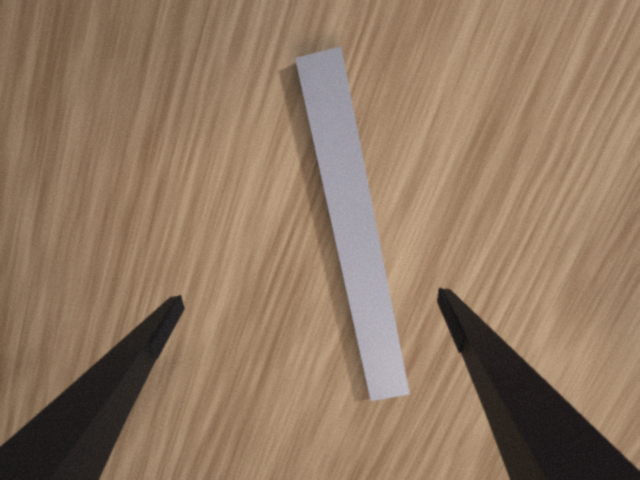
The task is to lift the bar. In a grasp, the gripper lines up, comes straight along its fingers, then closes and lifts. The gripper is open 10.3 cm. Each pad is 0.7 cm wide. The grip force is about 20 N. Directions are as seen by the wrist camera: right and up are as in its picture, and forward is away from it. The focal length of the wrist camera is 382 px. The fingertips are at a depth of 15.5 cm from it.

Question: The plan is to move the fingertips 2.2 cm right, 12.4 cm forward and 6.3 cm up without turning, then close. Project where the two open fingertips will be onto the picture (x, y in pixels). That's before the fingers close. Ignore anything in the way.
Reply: (273, 188) and (414, 183)

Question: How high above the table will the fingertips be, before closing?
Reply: 1.7 cm

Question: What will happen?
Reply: The fingers miss it, and close on air.
